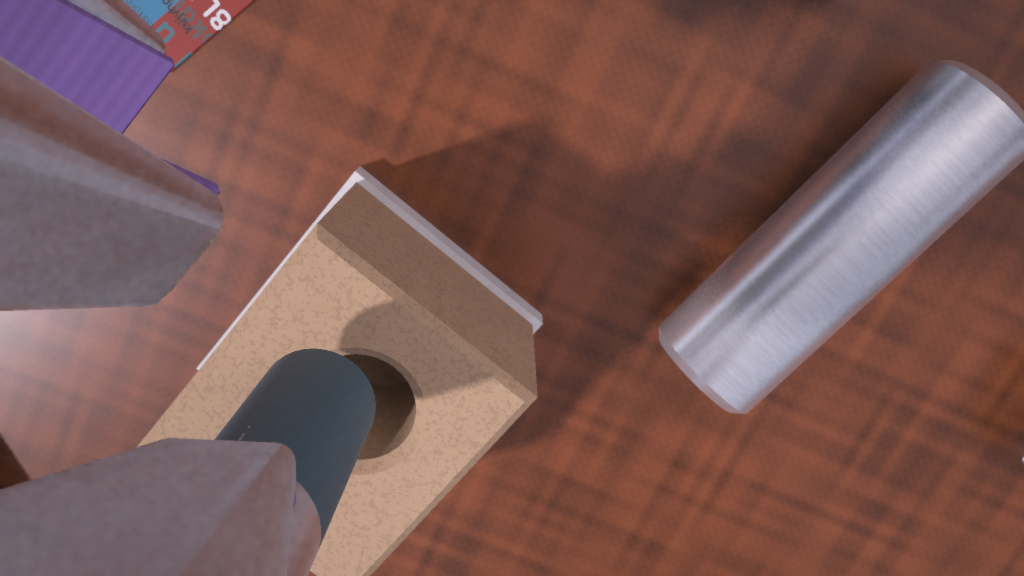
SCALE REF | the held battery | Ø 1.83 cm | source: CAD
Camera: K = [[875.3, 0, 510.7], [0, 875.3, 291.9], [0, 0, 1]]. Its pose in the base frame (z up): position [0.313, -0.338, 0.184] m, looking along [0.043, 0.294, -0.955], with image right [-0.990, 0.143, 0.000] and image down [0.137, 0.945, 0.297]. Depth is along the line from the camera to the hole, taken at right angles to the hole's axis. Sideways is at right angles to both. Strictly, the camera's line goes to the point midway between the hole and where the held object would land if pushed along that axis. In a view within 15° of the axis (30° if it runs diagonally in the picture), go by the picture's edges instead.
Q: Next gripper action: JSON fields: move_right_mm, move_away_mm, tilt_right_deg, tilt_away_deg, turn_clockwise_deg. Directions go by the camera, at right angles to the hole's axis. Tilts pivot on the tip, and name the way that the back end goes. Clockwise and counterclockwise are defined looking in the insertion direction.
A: {"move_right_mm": 6.4, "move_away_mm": 5.2, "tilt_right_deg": 2, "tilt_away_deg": -2, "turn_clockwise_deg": 0}
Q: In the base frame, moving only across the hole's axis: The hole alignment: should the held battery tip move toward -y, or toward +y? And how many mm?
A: +y, 7.9 mm
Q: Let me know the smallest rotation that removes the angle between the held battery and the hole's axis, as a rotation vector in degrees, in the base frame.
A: [0, -2, 0]
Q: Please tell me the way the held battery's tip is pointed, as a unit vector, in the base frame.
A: [-0.04, -0.01, -1.00]
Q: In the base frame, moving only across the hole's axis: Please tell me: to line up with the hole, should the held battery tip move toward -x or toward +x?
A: -x
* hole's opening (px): (356, 412)
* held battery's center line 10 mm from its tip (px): (301, 430)
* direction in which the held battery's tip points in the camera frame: [0.04, -0.31, 0.95]
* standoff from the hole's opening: 11.9 mm
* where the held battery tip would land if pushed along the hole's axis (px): (333, 372)
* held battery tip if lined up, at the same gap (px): (344, 444)
